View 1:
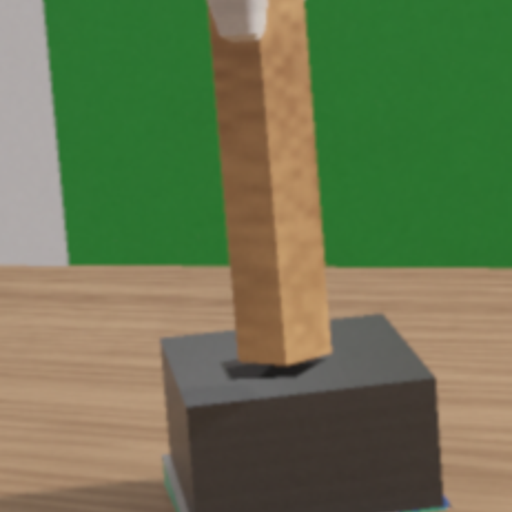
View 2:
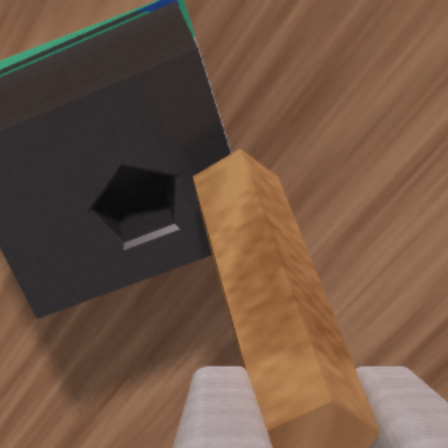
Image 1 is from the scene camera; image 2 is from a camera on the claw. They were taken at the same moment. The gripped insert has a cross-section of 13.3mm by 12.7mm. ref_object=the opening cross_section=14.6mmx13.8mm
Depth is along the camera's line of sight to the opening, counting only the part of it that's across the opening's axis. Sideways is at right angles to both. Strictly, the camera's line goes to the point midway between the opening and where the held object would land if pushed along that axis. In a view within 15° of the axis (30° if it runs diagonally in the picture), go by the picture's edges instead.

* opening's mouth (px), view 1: (269, 365)
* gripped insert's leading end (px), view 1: (284, 353)
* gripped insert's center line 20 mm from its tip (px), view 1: (272, 216)
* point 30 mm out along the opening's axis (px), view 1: (254, 170)
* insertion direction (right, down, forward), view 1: [0.07, 0.98, 0.18]
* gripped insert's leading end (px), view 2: (233, 188)
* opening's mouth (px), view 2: (138, 207)
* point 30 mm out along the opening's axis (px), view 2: (167, 314)
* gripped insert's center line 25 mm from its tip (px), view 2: (263, 281)
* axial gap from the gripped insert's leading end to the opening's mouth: 5.7 mm
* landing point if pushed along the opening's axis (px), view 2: (226, 171)
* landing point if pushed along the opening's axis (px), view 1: (287, 392)

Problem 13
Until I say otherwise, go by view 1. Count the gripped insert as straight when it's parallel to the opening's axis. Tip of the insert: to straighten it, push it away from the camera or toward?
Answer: Away

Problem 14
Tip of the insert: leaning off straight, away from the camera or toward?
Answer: Toward

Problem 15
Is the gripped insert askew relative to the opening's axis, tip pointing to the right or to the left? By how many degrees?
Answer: 0.3 degrees right

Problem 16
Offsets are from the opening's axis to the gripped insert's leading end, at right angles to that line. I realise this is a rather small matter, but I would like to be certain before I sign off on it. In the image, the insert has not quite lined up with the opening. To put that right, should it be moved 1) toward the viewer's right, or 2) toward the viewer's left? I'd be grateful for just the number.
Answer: 2

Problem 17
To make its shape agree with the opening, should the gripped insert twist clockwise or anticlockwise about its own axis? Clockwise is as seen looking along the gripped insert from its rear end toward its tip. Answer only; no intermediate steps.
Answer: anticlockwise

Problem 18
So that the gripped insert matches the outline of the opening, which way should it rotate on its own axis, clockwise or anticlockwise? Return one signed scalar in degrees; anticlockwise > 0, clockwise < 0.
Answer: 23.4

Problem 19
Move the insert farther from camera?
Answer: Yes

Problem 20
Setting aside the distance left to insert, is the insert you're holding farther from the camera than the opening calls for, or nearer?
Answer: Nearer

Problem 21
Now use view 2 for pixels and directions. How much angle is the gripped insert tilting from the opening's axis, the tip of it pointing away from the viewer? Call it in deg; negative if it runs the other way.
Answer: -0.1
